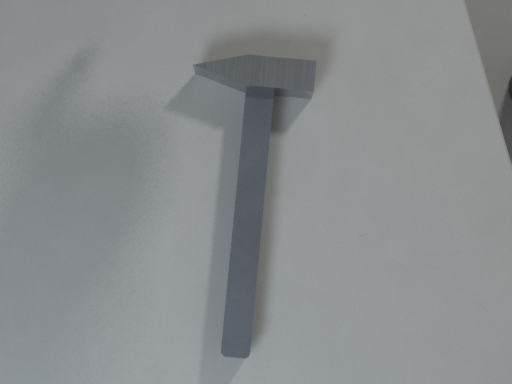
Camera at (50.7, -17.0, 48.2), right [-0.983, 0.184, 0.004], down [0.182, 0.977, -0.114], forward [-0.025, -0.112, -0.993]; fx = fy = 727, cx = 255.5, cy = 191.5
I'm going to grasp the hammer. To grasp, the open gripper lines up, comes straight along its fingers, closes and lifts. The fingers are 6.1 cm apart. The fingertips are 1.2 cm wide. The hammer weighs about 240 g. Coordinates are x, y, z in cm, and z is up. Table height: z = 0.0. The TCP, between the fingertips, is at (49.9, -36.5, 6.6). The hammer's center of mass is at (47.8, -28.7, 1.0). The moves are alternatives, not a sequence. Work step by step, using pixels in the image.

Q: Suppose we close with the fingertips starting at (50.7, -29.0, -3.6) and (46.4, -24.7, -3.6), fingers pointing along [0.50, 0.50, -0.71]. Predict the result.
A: Open fingertips: (222, 111) and (291, 159)
Their height above the table: -3.6 cm
Way in: a finger hits the table at (334, 100).
Answer: A finger hits the table on the way in.

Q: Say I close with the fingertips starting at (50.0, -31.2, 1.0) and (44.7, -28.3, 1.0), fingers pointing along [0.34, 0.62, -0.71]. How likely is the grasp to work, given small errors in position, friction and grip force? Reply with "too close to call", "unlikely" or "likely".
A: Open fingertips: (223, 62) and (310, 90)
Their height above the table: 1.0 cm
Way in: a finger hits the hammer at (314, 79).
Answer: unlikely

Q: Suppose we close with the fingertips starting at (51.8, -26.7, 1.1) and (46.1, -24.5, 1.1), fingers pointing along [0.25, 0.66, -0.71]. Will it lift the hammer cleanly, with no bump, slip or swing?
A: Open fingertips: (210, 133) and (301, 150)
Their height above the table: 1.1 cm
Way in: clear.
The fingers overlap it by 1.3 cm from their tips.
Width at the pads: 1.9 cm
Once gripped, the pads press on it head-on.
Weight: about 240 g
Center of mass: (263, 93)
The pads can hold that.
Answer: Yes

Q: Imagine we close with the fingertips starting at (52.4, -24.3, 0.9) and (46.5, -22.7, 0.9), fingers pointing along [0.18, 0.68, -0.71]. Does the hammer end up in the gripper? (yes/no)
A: Open fingertips: (207, 170) and (300, 177)
Their height above the table: 0.9 cm
Way in: clear.
The fingers overlap it by 1.5 cm from their tips.
Width at the pads: 1.8 cm
Once gripped, the pads press on it head-on.
Weight: about 240 g
Center of mass: (263, 93)
The pads can hold that.
Answer: yes

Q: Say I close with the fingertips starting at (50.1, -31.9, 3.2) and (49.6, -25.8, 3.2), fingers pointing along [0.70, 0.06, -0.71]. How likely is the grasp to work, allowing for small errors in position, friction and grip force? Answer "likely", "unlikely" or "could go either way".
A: Open fingertips: (219, 42) and (245, 133)
Their height above the table: 3.2 cm
Way in: clear.
Between the pads: nothing. They close 1.1 cm to the side of it.
Answer: unlikely
